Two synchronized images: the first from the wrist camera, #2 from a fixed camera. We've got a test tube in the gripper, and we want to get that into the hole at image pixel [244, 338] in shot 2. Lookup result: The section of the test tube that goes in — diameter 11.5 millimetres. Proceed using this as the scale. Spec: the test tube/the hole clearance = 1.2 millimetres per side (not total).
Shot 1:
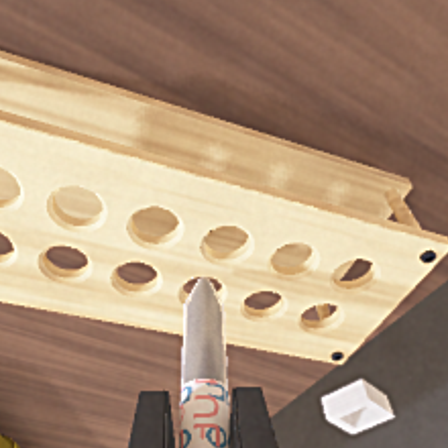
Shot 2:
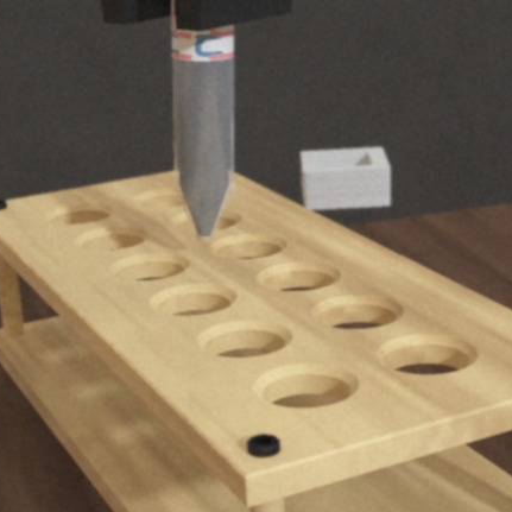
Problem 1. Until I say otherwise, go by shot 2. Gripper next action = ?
Swing the test tube's back end 3.4° to the left, pivoting on its tip. Move the test tube 6.1 mm to the right and 41.3 mm nearer to the camera. Then slide it straight in.
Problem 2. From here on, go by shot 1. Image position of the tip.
[204, 279]
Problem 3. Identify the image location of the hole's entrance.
[77, 209]
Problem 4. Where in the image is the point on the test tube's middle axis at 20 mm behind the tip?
[204, 335]
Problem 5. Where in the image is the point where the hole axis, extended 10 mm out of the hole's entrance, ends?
[70, 233]
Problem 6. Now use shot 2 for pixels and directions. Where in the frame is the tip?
[204, 238]
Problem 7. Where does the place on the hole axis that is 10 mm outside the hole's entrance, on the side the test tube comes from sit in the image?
[241, 283]
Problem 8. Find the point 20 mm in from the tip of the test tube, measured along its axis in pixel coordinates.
[203, 140]
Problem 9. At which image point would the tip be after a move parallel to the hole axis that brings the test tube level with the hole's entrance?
[206, 261]
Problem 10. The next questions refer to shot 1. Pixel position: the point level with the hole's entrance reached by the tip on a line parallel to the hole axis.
[203, 268]
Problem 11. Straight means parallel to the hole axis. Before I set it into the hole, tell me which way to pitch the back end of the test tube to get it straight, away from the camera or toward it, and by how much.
Toward the camera by 3.1°
